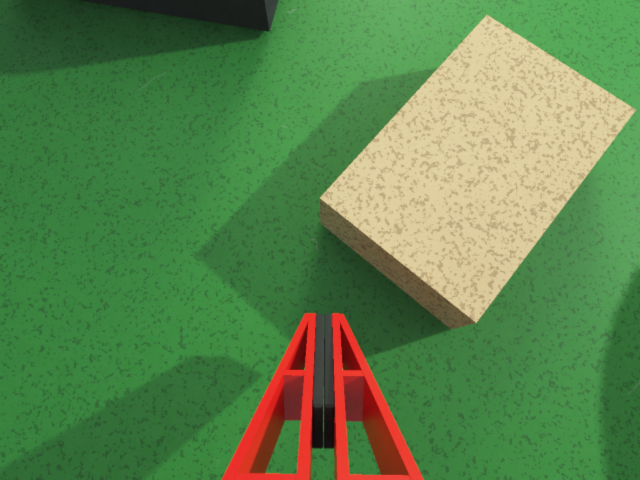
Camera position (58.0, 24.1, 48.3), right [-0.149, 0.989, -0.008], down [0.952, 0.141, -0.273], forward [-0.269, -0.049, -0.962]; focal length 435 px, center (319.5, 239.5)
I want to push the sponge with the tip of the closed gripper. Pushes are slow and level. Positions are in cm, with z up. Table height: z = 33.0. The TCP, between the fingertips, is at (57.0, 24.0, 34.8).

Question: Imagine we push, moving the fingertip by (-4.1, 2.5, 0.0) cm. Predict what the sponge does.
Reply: It slides along with almost no turn.

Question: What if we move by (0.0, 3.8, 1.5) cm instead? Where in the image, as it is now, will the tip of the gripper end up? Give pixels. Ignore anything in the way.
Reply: (467, 349)

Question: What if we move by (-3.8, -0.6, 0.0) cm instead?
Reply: (323, 211)

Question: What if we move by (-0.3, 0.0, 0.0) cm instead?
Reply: (325, 320)

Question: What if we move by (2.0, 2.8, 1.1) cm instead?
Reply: (418, 419)

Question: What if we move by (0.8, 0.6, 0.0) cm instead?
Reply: (341, 362)
